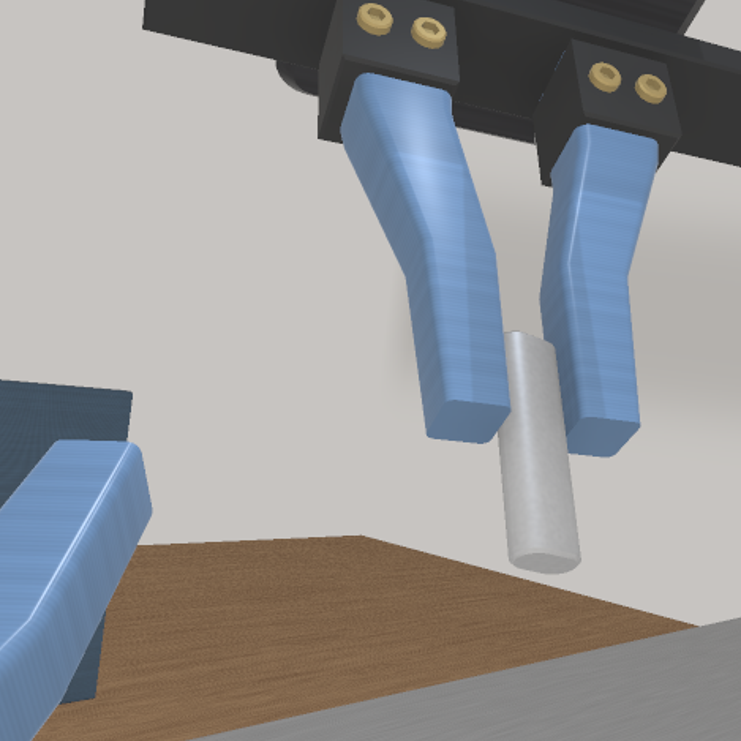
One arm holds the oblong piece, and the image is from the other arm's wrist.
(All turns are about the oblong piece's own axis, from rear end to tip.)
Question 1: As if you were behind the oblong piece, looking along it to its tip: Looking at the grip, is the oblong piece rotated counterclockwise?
Yes
